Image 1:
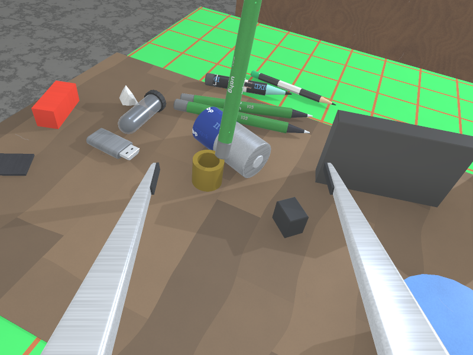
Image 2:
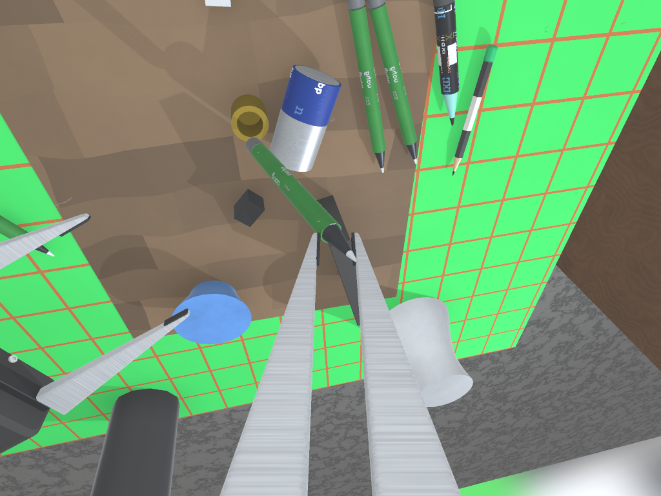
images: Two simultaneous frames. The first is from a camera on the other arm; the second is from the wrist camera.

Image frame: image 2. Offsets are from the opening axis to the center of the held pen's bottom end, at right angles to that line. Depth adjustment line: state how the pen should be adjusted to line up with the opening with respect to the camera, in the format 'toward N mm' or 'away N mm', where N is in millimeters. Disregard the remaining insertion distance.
toward 10.2 mm
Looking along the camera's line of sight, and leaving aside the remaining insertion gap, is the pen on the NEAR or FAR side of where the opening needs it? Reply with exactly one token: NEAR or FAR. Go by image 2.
FAR
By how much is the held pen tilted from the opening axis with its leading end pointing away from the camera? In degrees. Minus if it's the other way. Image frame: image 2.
2
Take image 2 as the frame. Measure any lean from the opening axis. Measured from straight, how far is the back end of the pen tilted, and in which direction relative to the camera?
2°, toward the camera
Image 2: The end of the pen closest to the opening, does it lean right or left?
It leans left.
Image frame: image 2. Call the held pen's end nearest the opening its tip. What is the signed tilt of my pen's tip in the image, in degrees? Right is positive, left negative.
-16°
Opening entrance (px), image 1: (208, 160)
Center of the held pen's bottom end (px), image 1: (221, 156)
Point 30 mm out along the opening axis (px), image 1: (211, 128)
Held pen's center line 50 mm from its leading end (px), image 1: (234, 90)
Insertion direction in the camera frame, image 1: [-0.11, 0.70, 0.70]
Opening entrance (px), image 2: (250, 124)
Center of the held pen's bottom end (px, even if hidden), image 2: (253, 144)
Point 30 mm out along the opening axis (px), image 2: (252, 143)
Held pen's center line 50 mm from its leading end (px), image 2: (281, 176)
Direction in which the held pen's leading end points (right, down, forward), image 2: [-0.46, -0.55, 0.70]
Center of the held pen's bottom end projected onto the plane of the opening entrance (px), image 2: (252, 139)
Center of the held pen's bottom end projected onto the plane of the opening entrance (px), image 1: (220, 164)
